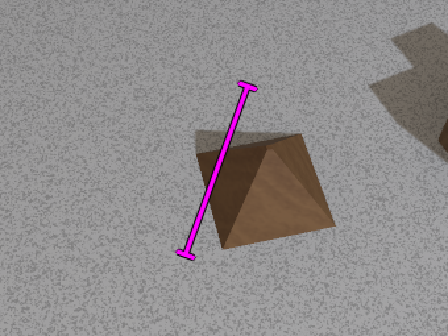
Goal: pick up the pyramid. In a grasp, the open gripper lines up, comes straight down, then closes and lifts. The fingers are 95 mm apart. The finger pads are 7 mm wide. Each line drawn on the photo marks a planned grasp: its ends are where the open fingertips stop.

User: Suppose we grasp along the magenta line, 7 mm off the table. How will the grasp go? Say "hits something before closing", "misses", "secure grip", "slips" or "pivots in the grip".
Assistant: slips
